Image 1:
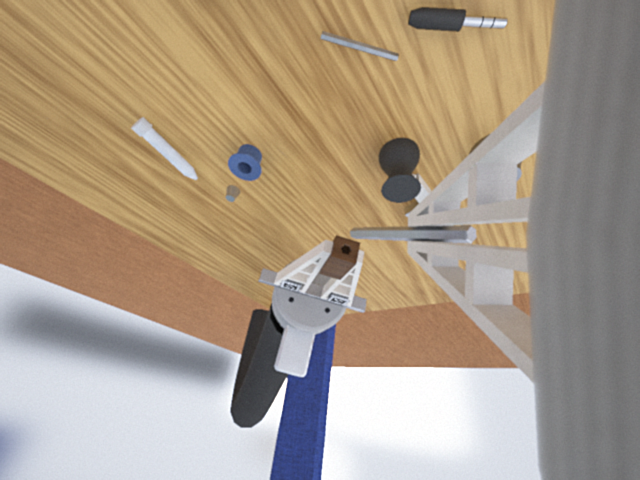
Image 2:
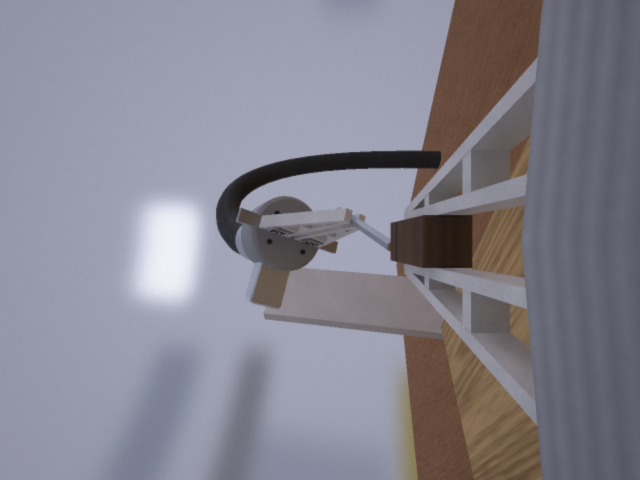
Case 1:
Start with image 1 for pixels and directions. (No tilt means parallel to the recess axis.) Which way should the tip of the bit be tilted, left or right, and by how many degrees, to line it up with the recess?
Right, 17 degrees

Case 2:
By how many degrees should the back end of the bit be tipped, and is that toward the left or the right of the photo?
17°, toward the left.

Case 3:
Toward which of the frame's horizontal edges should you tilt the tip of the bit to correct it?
Toward the bottom edge

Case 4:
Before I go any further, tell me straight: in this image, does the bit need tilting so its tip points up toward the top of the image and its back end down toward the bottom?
No

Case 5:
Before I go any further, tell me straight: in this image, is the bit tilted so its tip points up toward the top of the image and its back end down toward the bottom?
Yes

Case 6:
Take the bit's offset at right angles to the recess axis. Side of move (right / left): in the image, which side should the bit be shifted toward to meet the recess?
Right

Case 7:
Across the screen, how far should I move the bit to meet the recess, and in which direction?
2 mm to the right
